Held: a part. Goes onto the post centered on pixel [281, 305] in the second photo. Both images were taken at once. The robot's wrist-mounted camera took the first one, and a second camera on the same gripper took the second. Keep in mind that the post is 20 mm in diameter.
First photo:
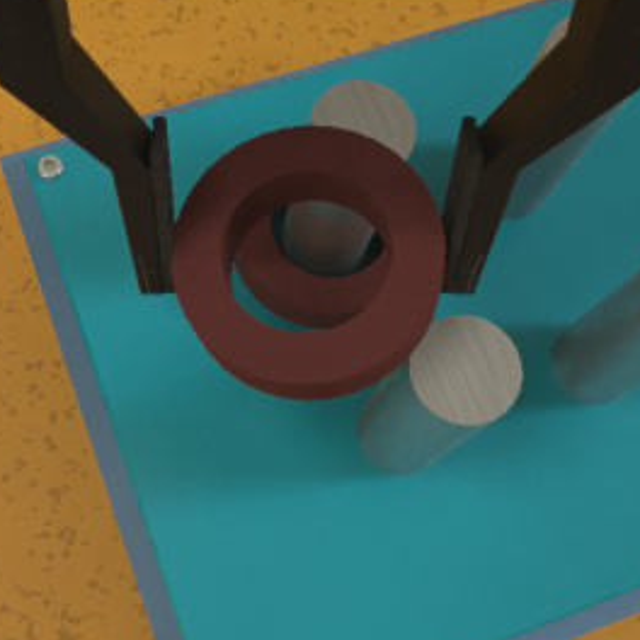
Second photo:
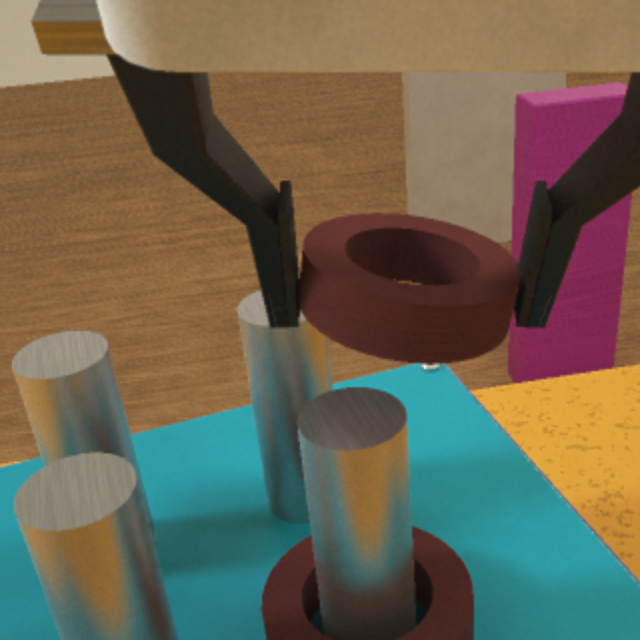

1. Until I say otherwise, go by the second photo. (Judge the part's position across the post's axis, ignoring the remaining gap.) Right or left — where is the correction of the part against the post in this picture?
Left
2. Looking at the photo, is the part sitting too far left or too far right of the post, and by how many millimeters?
Too far right, 26.6 mm
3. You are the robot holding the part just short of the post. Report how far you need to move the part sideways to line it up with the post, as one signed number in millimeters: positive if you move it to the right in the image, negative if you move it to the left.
-26.6 mm
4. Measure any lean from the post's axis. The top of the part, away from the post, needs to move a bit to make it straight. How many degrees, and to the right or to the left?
11° to the left
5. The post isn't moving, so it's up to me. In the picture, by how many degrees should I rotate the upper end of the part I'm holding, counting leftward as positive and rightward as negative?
11°
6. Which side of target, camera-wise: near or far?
Near.
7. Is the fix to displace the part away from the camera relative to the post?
Yes
